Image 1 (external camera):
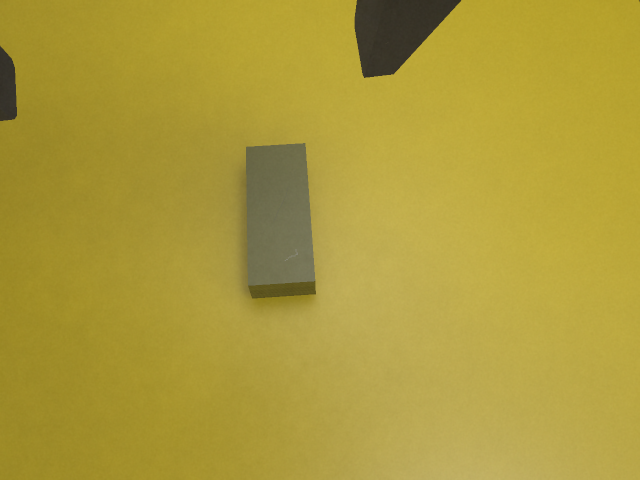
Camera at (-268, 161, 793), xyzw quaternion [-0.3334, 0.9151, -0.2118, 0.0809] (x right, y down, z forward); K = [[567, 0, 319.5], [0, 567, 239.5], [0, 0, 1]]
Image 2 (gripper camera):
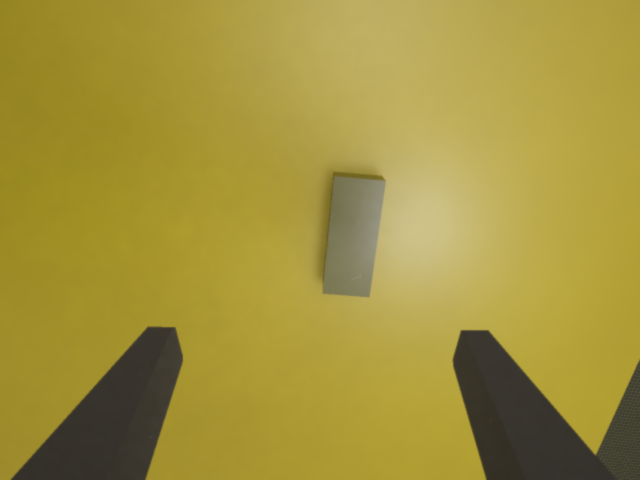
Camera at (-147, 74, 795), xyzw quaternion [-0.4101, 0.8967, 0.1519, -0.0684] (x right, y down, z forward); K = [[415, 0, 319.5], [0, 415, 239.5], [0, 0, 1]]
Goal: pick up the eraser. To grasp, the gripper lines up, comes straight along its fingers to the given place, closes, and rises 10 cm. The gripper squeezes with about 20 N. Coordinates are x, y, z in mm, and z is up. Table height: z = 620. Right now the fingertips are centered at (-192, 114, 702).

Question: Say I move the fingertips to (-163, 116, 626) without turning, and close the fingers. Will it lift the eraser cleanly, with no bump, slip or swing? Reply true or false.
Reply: false

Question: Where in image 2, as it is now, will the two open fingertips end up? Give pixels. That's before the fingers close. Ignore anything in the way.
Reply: (184, 195) and (357, 197)
